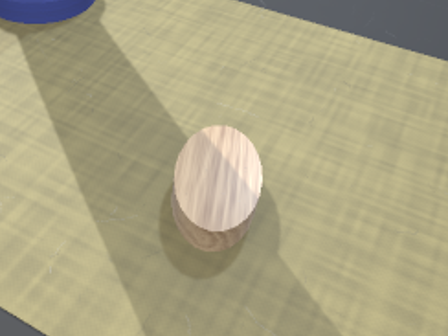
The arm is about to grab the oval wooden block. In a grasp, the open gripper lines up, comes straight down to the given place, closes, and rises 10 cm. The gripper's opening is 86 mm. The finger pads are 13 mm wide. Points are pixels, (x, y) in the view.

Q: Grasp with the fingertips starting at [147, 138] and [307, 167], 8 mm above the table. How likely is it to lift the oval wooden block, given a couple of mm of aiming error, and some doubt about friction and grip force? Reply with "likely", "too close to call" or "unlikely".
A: likely
